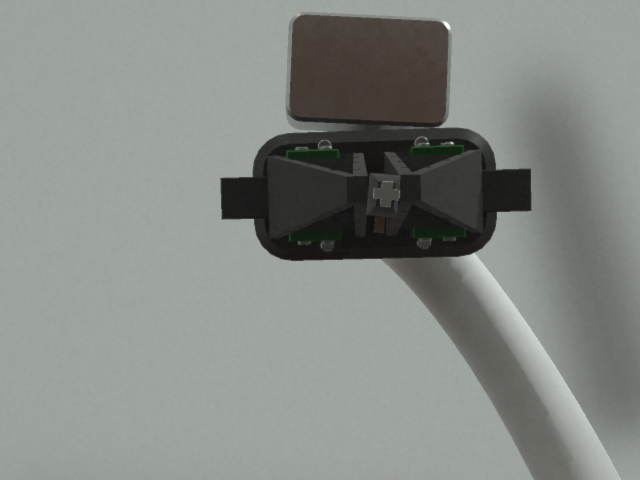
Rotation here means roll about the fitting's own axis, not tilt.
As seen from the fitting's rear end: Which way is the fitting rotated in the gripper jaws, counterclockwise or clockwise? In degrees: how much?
counterclockwise, 6.8 deg
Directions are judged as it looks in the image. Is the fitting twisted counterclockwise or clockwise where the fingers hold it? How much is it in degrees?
clockwise, 6.8 deg
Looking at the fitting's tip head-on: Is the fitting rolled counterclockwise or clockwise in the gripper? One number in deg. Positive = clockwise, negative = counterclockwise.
6.8
